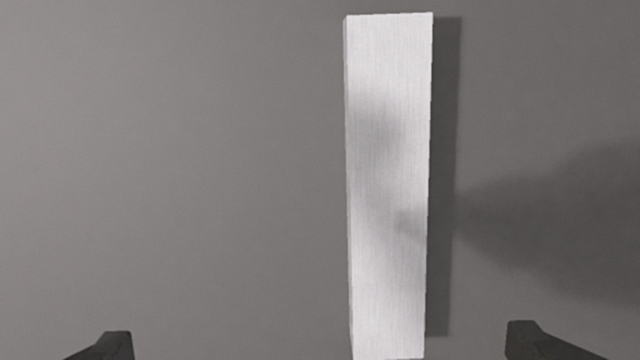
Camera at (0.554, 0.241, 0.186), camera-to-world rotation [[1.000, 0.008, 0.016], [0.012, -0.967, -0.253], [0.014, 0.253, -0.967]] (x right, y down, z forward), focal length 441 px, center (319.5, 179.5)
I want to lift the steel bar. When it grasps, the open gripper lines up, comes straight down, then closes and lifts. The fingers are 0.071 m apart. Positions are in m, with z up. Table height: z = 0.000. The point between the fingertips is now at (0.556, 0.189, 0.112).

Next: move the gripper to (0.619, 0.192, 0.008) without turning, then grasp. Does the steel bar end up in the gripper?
No.

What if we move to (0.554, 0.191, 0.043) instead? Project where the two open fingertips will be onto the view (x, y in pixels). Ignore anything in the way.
(206, 218) and (414, 213)
